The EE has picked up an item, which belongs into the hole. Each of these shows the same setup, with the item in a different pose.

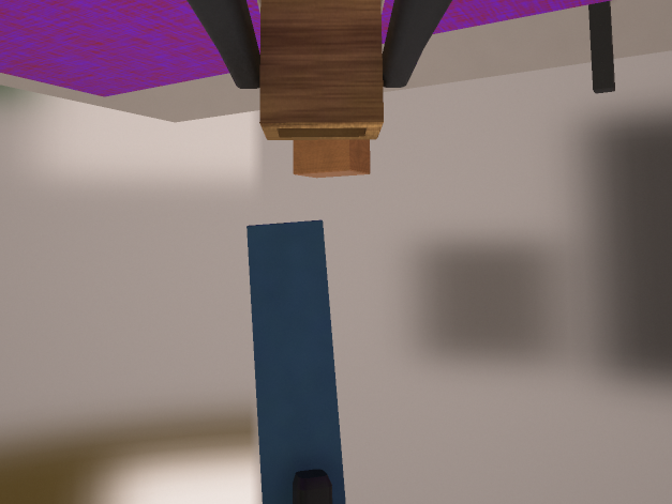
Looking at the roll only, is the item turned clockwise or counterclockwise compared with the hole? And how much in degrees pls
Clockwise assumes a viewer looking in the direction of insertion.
2° clockwise
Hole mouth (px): (321, 132)
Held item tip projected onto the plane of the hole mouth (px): (285, 143)
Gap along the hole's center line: 18.9 mm

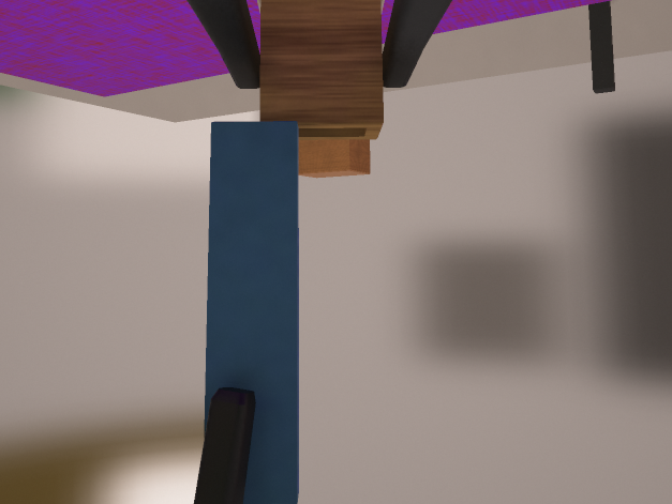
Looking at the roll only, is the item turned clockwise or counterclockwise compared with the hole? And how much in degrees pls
0°
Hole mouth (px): (321, 132)
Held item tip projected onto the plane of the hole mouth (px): (255, 124)
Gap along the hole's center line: 0.2 mm

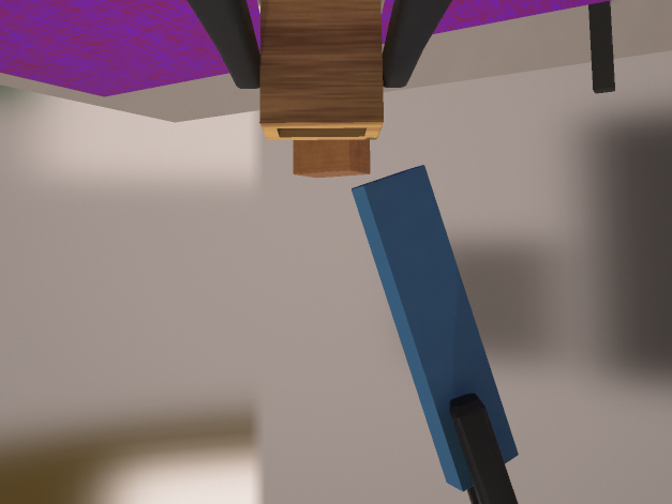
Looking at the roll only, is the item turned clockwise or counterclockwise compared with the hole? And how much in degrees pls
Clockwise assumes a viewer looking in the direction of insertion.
24° clockwise
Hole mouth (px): (321, 132)
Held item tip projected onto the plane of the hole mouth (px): (387, 141)
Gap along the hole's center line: 8.2 mm

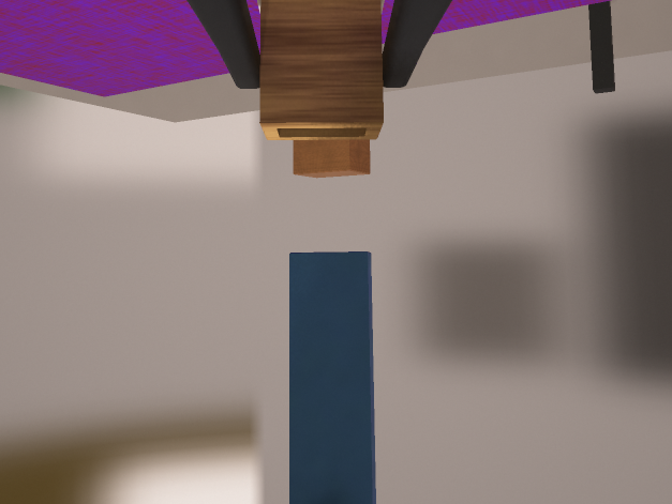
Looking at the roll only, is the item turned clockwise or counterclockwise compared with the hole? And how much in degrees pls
11° counterclockwise
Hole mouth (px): (321, 132)
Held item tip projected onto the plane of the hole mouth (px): (329, 138)
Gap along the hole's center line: 25.6 mm

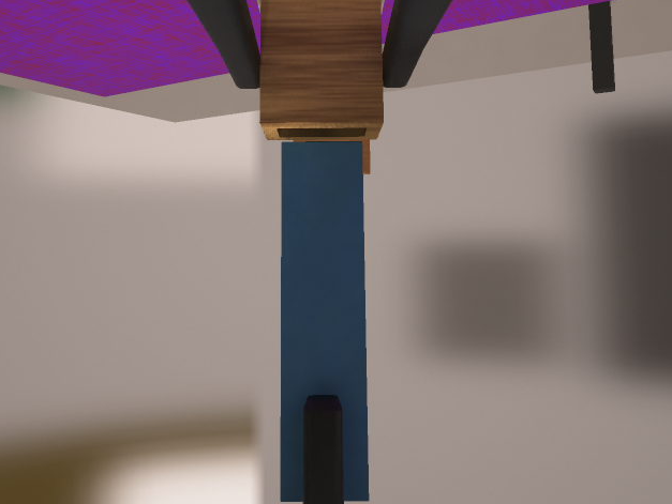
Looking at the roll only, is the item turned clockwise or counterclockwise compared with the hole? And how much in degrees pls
0°
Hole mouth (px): (321, 132)
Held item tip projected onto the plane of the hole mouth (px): (321, 132)
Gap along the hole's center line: 2.6 mm

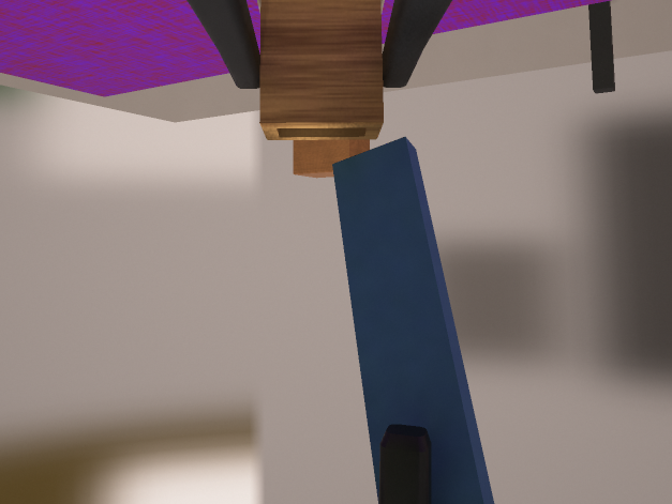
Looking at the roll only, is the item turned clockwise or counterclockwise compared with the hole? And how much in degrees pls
28° counterclockwise
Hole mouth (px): (321, 132)
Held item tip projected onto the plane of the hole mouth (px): (373, 131)
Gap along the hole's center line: 5.4 mm

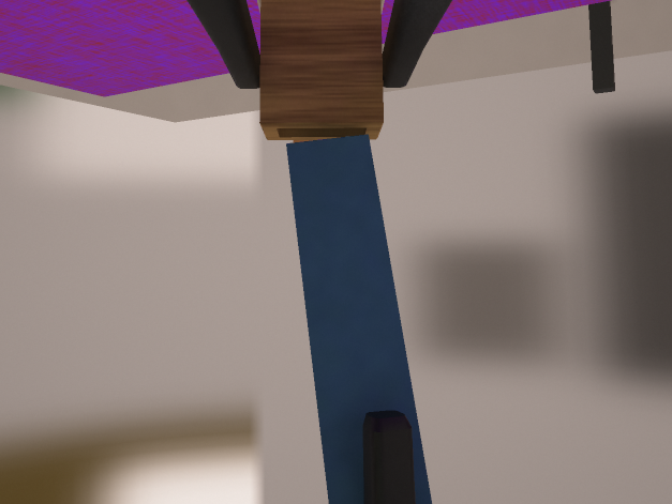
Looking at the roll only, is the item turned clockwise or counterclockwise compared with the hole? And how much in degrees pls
1° clockwise
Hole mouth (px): (321, 132)
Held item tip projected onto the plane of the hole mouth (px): (327, 129)
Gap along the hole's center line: 3.3 mm

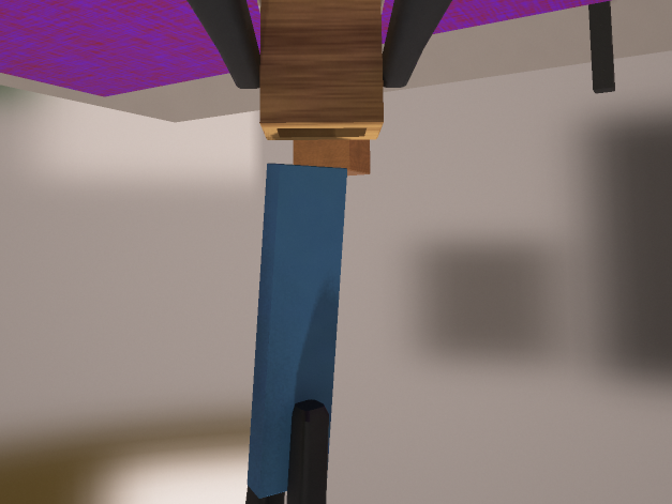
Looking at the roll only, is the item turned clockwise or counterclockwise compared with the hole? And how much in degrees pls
33° clockwise
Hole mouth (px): (321, 132)
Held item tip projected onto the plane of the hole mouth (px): (307, 136)
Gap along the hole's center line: 6.6 mm
